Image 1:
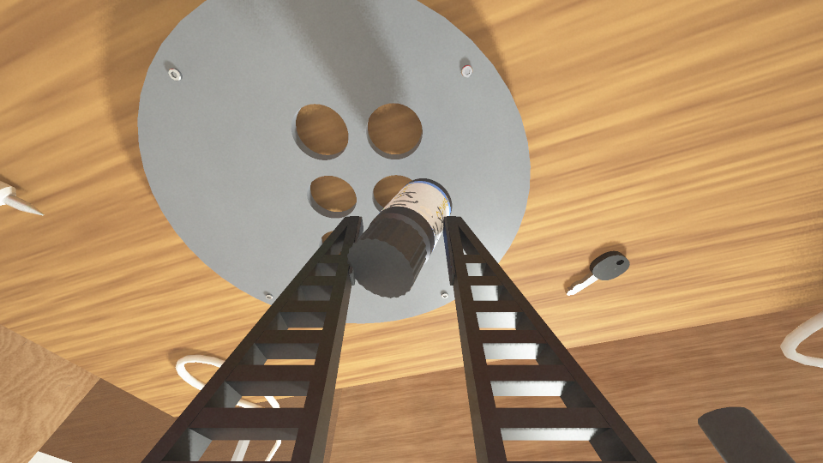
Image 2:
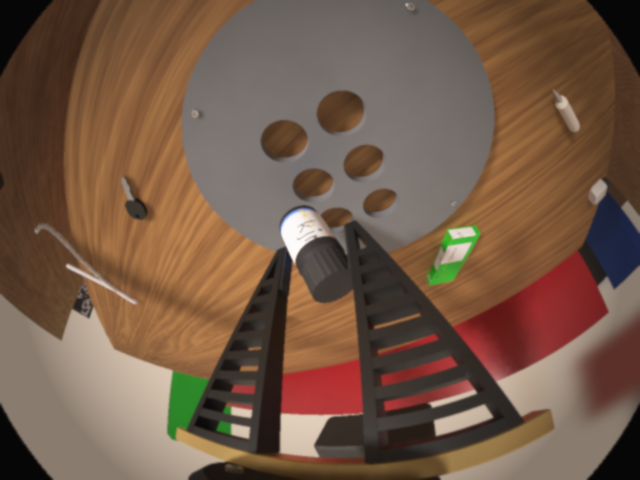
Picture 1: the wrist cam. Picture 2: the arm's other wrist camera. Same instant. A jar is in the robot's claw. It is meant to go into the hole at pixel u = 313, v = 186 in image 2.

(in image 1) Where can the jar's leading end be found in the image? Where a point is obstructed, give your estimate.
[426, 201]

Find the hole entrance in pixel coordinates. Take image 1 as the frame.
[396, 197]

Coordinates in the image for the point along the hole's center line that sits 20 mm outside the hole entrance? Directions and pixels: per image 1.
[395, 222]

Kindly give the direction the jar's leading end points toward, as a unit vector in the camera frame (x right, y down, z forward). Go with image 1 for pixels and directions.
[0.35, -0.48, 0.81]

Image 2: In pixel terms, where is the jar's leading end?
[298, 221]

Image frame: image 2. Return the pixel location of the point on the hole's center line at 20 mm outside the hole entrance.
[315, 209]

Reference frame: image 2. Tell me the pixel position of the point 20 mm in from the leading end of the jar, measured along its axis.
[312, 245]

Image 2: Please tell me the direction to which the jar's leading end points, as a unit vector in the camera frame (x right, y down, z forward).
[-0.39, -0.62, 0.68]

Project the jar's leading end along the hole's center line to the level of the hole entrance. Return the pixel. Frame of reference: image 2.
[298, 203]

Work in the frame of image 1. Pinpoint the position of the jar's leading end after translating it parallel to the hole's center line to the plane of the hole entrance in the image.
[425, 184]

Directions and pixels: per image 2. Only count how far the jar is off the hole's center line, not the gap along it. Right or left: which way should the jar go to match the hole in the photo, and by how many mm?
Right, 8.4 mm

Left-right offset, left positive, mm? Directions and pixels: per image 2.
8.4 mm

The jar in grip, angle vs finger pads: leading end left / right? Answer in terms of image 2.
Left

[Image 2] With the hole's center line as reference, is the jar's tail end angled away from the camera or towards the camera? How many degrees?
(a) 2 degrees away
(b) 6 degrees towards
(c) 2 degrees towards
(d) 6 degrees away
b

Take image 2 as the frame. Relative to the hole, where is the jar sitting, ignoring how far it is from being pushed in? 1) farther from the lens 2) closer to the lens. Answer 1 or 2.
1

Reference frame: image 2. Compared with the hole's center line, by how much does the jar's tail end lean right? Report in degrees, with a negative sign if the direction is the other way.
20
